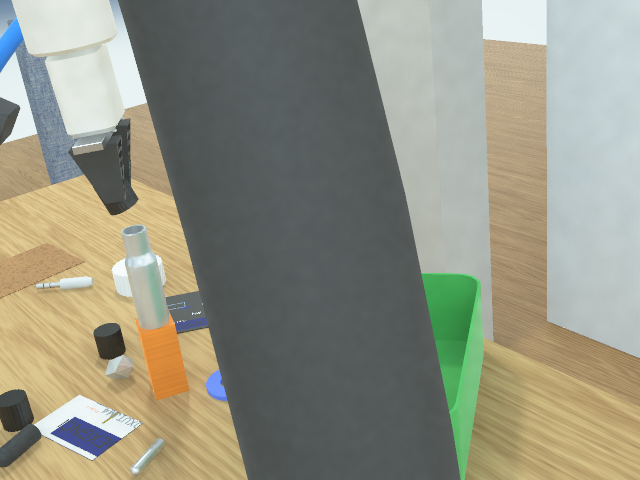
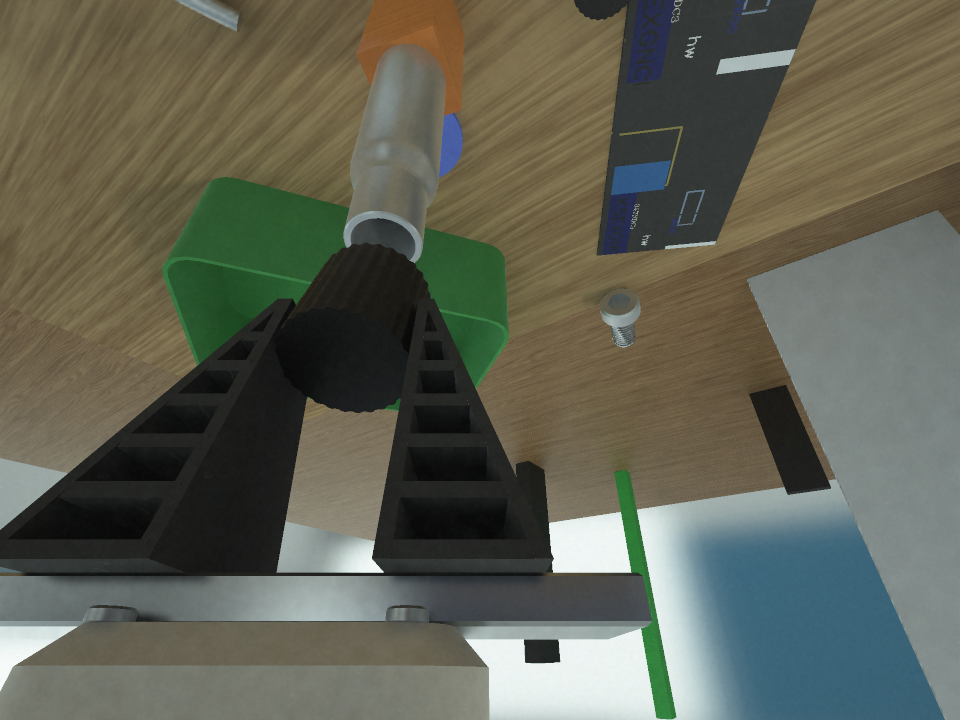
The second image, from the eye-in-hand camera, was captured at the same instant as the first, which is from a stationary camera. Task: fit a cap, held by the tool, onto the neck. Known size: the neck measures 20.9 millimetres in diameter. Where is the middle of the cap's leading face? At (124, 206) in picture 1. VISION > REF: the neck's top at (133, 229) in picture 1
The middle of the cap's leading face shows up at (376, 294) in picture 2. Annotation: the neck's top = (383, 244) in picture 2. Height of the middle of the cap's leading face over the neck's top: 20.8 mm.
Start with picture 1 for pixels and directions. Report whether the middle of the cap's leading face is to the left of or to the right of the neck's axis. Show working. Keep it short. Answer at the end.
Leading end at (124, 206), neck at (133, 229)
Gap along the axis ≈ 20.8 mm
Pushed straight on, it lands at (129, 229)
Its miss has a component of 3.6 px to the left
Scale that way ≈ 1.25 px/mm
Offset = 3.6 / 1.25 = 2.9 mm
Answer: Left
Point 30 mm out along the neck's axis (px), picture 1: (125, 195)
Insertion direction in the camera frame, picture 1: [0.12, 0.90, 0.41]
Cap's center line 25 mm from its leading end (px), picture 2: (346, 361)
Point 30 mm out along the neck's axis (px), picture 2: (367, 334)
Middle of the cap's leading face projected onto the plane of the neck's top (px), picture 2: (386, 234)
